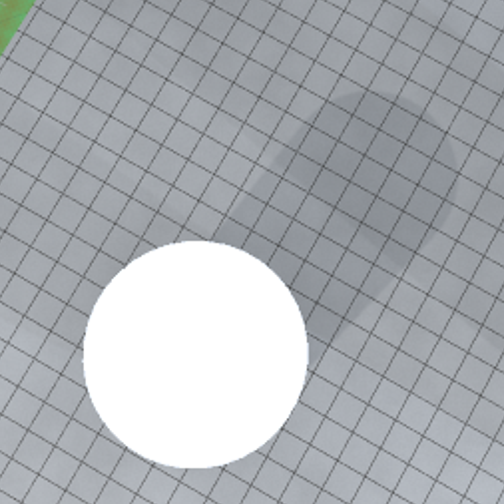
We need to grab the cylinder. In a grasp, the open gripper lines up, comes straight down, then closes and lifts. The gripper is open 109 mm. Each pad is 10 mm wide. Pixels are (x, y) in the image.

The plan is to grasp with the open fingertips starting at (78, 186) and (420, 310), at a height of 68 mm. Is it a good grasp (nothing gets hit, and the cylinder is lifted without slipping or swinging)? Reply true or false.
false
